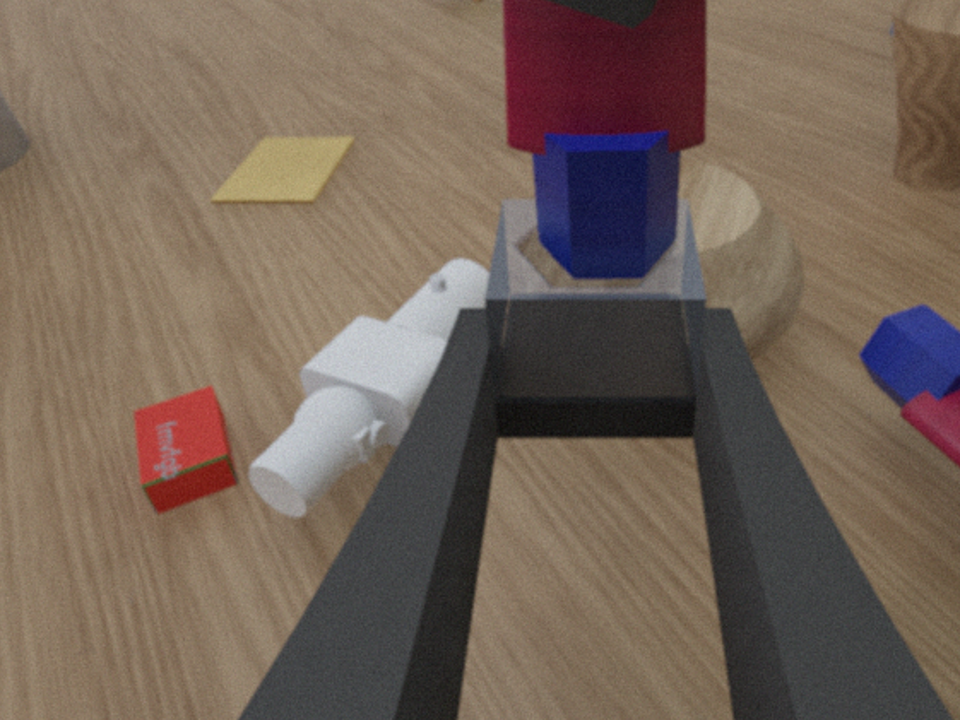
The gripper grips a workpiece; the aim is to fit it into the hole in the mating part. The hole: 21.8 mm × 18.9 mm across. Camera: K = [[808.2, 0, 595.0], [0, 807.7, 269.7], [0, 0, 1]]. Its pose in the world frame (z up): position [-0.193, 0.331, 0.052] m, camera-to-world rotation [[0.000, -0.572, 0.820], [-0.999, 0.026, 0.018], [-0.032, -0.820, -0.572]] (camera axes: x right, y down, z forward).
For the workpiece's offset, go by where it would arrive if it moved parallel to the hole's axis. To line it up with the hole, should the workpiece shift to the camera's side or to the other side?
the other side
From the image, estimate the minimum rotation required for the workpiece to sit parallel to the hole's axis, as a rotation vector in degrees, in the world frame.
[1, 1, 0]
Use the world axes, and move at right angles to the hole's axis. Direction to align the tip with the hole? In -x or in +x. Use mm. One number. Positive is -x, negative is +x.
-0.8
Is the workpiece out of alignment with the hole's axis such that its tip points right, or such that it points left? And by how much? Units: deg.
right, 1.0°
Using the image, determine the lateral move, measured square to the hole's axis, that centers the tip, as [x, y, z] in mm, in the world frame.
[0.8, 1.7, 0.1]
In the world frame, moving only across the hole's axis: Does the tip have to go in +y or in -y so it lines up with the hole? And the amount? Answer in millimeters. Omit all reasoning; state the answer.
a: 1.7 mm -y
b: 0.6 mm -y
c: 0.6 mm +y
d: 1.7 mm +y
d
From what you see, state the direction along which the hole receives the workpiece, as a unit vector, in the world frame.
[0.01, 0.03, -1.00]
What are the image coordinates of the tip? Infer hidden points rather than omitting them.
(607, 245)
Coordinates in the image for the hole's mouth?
(595, 244)
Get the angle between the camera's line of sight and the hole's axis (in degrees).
56.6°
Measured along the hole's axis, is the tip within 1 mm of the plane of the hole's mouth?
yes
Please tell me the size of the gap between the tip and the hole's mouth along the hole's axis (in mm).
0.4 mm
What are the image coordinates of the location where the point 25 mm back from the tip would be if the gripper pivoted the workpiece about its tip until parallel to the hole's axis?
(609, 70)
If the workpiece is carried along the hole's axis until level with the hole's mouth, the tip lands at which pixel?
(607, 247)
